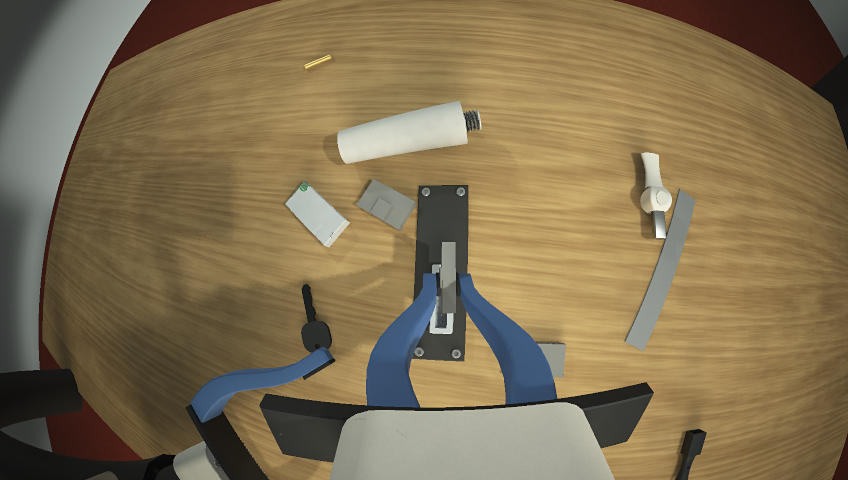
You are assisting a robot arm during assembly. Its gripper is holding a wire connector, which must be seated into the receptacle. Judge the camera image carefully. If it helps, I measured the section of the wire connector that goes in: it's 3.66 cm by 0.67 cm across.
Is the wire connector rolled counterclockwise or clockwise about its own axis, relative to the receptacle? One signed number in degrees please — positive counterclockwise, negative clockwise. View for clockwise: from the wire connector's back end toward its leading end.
2
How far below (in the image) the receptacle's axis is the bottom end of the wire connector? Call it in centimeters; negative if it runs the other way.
-1.2
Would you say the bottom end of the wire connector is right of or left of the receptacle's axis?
Right
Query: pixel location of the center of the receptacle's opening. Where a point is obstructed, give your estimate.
(441, 299)
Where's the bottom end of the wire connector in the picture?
(446, 279)
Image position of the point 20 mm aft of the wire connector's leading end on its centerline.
(448, 277)
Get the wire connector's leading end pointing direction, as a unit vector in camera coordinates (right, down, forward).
[0.00, 0.19, 0.98]
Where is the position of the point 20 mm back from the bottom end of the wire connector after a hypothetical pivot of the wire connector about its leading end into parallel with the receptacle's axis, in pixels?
(443, 277)
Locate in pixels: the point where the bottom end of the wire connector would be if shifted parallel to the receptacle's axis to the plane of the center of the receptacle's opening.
(448, 280)
